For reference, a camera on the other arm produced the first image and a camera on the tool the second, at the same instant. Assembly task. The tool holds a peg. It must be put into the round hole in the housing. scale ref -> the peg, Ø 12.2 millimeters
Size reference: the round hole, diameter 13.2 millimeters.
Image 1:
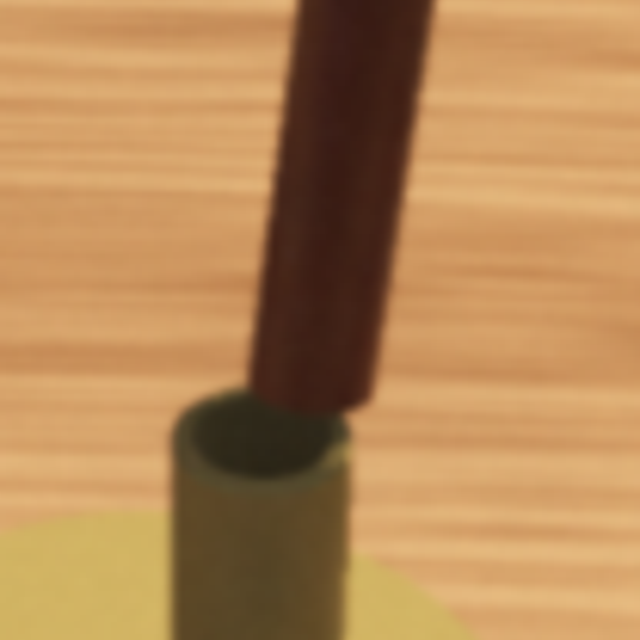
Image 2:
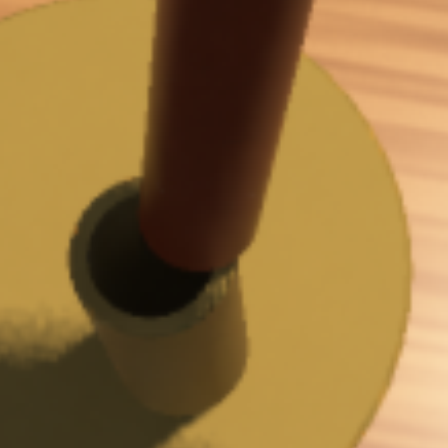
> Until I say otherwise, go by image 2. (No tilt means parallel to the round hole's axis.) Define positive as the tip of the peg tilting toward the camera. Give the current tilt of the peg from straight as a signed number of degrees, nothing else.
5
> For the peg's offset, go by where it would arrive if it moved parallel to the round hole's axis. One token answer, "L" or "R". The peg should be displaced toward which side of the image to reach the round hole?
L
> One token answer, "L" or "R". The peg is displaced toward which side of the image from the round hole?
R
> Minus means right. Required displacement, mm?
5.6 mm
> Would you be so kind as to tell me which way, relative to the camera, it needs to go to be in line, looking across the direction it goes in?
Toward the camera
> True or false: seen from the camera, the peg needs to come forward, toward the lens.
True
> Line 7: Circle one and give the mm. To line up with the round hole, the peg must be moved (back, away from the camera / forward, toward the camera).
Forward, toward the camera, 1.8 mm
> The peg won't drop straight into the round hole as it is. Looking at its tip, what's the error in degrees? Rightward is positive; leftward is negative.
-9°
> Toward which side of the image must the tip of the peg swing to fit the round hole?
Right
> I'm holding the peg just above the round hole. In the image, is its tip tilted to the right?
No
